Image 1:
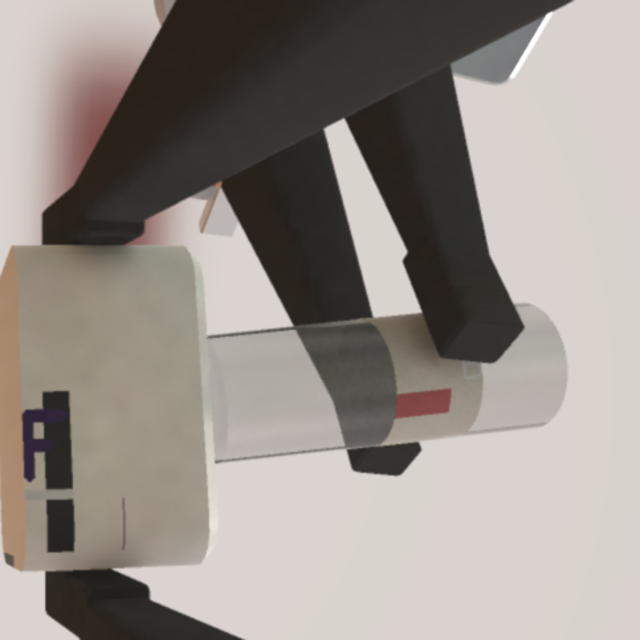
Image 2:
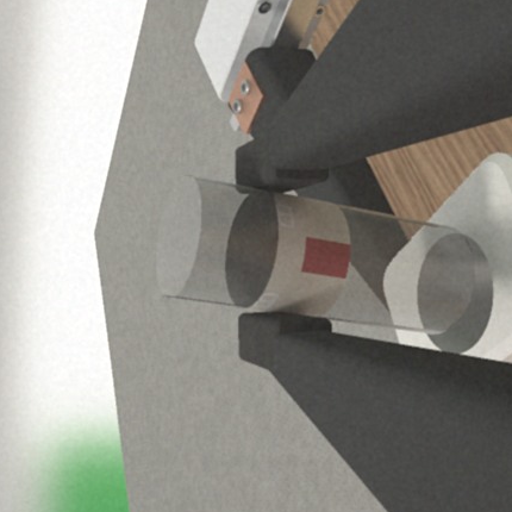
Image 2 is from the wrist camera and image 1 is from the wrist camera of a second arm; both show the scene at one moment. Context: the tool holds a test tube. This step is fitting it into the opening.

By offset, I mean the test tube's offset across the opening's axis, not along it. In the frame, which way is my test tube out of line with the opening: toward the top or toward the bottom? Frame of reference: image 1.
top

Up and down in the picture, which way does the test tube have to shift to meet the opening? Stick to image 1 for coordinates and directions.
Down

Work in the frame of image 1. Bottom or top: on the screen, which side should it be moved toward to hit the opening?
bottom

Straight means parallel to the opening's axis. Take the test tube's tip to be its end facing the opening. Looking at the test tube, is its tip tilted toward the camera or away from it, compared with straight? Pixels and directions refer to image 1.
away

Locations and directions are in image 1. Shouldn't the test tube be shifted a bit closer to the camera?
No

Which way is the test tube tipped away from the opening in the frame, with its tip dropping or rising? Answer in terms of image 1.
dropping

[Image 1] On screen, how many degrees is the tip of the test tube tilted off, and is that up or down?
5°, down

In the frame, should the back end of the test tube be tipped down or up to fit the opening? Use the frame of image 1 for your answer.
down
